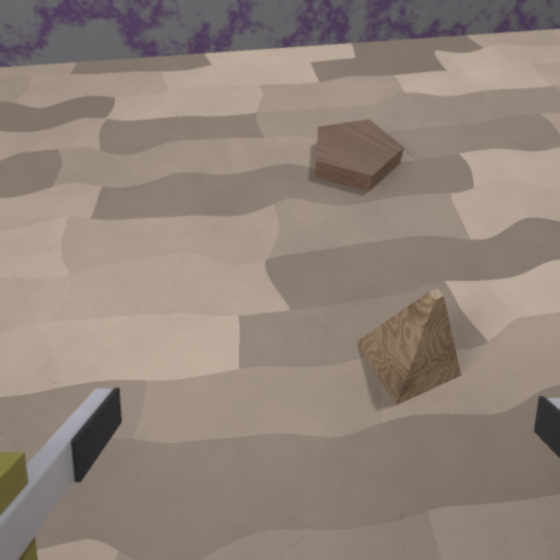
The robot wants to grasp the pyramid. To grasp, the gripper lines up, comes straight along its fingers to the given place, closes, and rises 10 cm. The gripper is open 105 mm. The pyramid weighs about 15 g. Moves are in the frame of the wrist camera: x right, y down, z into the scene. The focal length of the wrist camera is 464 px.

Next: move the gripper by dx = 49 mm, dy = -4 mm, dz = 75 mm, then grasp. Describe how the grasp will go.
A finger catches its edge, and pushes it aside.

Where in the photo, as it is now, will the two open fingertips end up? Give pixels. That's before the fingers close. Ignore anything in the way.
(300, 347) and (554, 351)

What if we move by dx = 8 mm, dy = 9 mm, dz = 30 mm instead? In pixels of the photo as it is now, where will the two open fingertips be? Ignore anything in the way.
(177, 407) and (508, 414)

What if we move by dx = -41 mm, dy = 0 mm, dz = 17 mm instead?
(1, 389) and (361, 396)

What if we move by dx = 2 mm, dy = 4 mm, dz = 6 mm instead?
(135, 413) and (530, 422)
